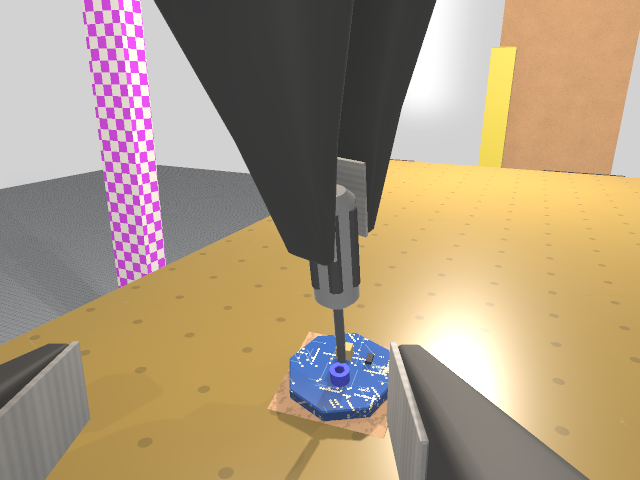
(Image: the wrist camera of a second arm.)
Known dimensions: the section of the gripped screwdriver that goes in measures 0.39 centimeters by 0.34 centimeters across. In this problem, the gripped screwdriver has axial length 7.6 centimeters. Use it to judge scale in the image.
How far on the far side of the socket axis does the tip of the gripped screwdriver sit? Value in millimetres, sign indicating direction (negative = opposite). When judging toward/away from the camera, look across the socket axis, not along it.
1.8
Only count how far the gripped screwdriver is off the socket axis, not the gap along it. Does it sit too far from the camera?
Yes.
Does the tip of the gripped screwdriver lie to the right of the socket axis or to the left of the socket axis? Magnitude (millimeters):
1.2 mm right
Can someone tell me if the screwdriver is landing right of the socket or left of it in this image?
It's landing right of it.
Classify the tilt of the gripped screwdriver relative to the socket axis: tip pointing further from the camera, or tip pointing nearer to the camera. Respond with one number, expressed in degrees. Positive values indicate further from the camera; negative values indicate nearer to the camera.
-0.3
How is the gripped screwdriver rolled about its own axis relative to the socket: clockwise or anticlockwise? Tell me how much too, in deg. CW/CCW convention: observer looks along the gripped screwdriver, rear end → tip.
Hard to tell from this view: somewhere between 42.0 degrees clockwise and 9.0 degrees clockwise. A closer look or another angle would help.
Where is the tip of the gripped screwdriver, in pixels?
(342, 360)
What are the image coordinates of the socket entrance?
(339, 369)
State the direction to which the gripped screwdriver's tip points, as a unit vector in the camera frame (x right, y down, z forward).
[0.08, 0.86, 0.50]
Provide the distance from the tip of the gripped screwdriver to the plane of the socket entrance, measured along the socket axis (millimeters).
3.0
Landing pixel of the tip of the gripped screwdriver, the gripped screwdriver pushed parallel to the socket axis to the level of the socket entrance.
(342, 366)
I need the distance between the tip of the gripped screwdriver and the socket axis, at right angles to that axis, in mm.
2.2
